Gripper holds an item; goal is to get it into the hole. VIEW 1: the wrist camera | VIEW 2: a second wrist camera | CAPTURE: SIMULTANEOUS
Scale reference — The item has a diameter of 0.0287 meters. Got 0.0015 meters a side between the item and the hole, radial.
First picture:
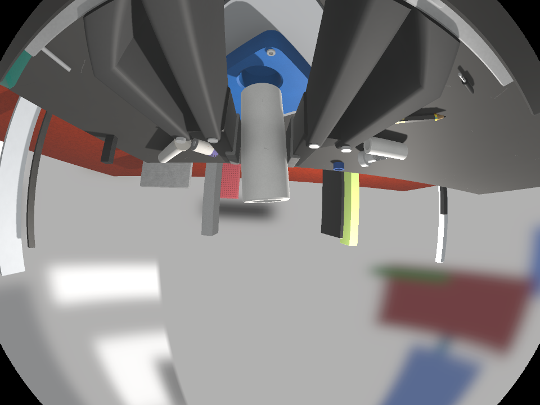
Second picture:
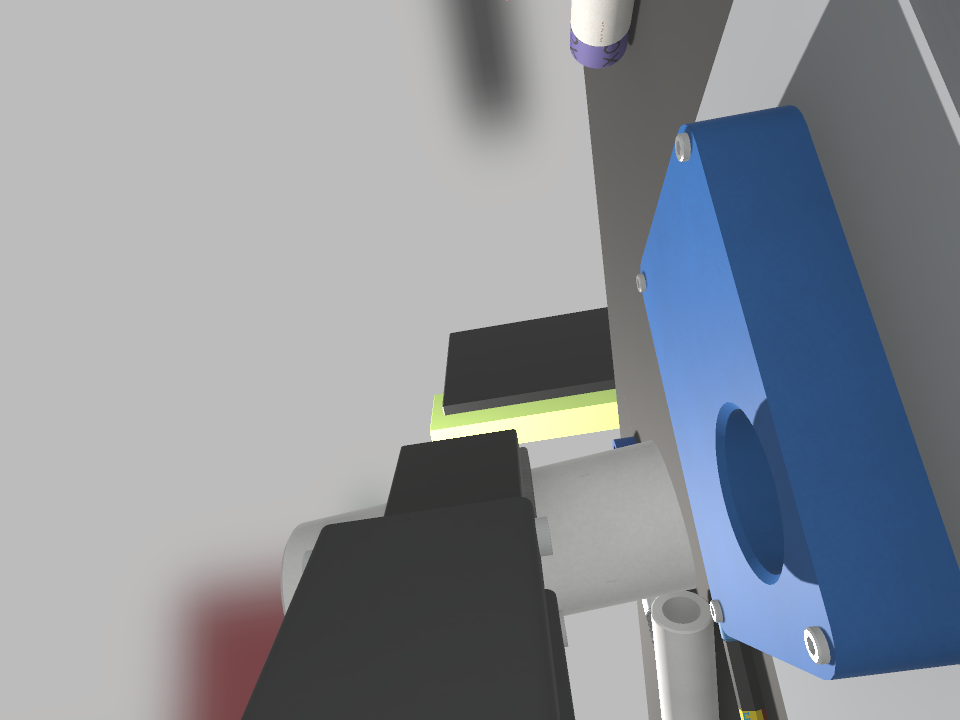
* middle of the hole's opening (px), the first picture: [259, 80]
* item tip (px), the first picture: [261, 95]
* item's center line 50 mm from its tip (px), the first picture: [264, 161]
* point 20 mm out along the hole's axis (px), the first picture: [257, 101]
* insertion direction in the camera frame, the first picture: [0.05, -1.00, 0.06]
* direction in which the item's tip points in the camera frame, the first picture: [-0.05, -1.00, 0.06]
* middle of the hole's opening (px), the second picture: [745, 490]
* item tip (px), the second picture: [671, 512]
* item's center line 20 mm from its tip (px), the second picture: [571, 534]
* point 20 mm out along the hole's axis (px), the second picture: [641, 505]
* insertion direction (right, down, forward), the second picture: [0.98, -0.16, -0.07]
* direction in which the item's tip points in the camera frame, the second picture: [0.96, -0.25, -0.11]
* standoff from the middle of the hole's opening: 15 mm
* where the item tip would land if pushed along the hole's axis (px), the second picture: [747, 501]
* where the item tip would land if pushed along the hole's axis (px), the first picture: [262, 80]
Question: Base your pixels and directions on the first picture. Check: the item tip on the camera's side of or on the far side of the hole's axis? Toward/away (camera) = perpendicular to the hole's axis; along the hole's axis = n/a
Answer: camera's side
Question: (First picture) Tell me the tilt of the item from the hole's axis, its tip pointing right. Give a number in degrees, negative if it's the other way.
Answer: -6
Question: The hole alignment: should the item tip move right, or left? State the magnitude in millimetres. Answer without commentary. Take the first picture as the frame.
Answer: left, 2 mm
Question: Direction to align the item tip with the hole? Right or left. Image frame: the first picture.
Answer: left
